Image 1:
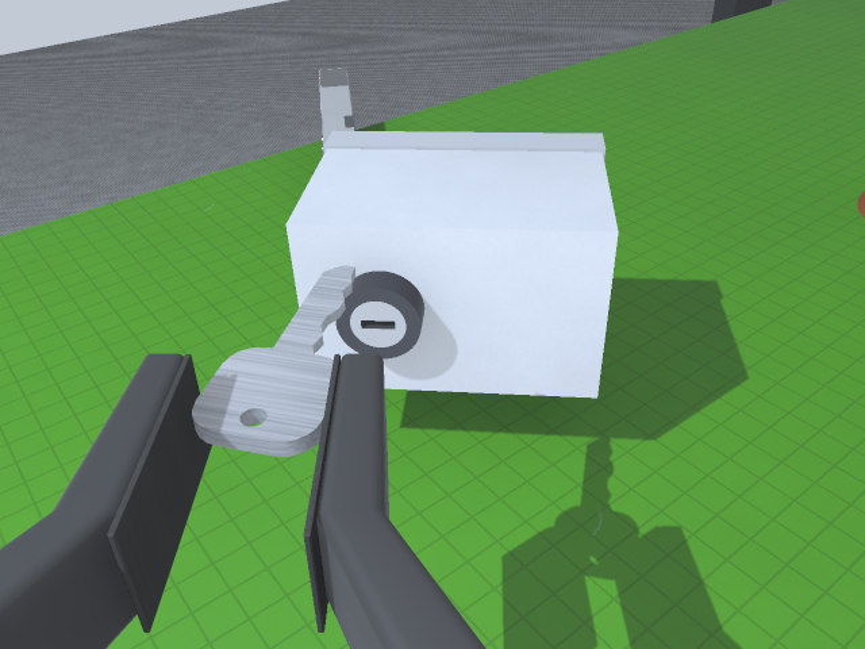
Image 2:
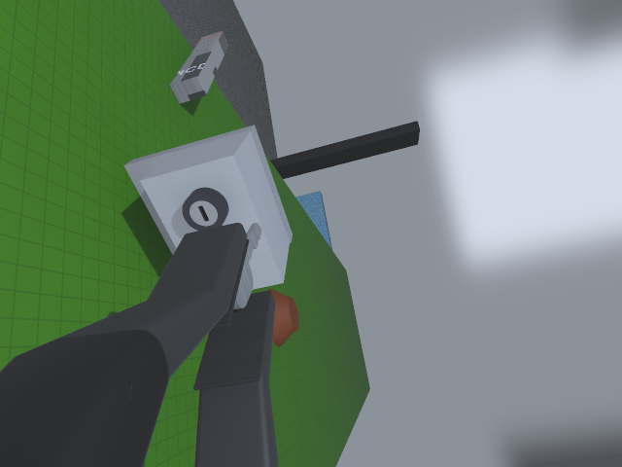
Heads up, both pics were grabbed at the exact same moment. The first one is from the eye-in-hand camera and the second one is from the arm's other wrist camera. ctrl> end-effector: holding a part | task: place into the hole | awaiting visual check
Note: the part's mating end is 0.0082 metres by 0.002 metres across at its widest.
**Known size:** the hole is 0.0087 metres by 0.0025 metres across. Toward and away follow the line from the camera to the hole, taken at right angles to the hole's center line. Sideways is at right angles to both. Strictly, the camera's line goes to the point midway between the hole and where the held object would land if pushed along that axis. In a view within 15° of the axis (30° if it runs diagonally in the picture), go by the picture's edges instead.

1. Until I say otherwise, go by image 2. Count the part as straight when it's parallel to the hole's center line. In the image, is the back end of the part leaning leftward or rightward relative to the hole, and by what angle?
Leftward, 5°
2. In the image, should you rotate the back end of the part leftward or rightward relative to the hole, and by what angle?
Rightward, 5°
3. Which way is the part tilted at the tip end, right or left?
Right
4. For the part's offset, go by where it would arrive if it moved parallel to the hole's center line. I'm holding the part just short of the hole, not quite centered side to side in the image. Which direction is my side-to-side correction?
Leftward.
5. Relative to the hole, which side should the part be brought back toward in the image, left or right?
Left
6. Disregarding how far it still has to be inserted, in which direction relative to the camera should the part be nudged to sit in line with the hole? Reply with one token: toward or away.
away
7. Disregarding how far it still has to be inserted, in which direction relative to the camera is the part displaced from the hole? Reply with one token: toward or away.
toward
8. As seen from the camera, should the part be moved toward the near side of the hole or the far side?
far
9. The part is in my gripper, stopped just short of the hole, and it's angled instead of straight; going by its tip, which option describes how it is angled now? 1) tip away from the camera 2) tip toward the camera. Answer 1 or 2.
1
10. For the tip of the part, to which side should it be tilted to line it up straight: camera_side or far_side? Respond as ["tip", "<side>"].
["tip", "camera_side"]
